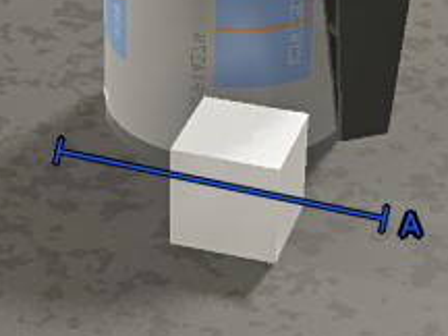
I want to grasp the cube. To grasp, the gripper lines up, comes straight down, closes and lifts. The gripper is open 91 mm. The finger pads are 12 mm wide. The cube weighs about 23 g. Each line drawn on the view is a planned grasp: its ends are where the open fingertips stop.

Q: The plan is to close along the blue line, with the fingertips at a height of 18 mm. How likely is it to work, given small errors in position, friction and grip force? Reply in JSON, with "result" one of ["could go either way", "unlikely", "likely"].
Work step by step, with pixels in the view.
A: Open fingertips: (58, 150) and (384, 218)
Way in: clear.
The fingers overlap it by 11 mm from their tips.
Width at the pads: 29 mm
Once gripped, the pads press on it head-on.
Weight: about 23 g
Center of mass: (239, 178), 11 mm horizontally from the middle of where it's gripped
The pads can hold that.
Answer: {"result": "likely"}
